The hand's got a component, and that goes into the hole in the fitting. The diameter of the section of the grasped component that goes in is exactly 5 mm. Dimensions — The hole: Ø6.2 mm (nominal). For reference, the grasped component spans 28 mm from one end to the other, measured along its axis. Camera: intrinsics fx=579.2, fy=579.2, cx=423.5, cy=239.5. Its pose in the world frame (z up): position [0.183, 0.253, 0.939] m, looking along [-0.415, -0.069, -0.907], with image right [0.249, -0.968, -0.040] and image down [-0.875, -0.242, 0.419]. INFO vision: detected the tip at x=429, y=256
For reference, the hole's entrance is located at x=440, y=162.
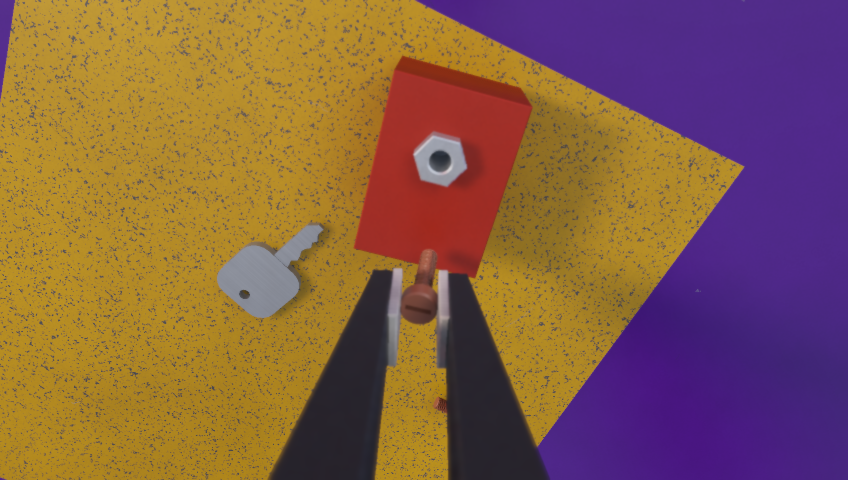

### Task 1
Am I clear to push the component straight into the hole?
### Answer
Not yet. Swing the component's rear end 4 degrees right, pivoting on its tip. Shift the component 1 mm right and 28 mm toward the camera. Then push it straight in.
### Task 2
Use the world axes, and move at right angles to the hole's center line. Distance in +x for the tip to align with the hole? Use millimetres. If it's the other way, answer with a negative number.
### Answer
28
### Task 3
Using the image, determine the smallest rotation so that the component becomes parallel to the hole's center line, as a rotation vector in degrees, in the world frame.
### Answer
[3, 2, 0]
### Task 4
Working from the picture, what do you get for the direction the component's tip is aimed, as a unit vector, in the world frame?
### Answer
[0.04, -0.05, -1.00]
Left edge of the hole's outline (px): x=428, y=161
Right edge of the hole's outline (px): x=451, y=162
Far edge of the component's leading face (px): x=428, y=263
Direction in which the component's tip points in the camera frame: [0.10, -0.44, 0.89]
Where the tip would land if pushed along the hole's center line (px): x=429, y=254
